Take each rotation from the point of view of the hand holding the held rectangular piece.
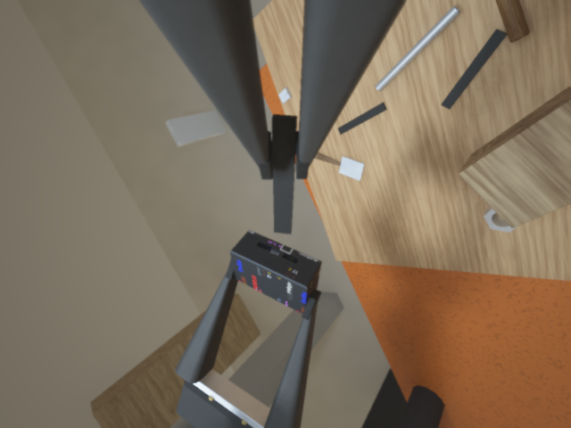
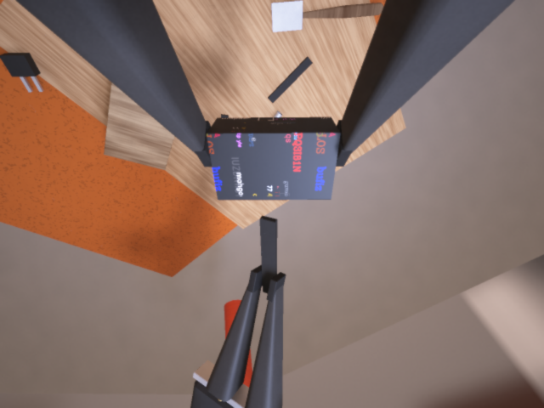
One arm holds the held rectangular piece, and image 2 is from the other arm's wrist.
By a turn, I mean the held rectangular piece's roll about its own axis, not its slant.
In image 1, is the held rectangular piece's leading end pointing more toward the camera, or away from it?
Away
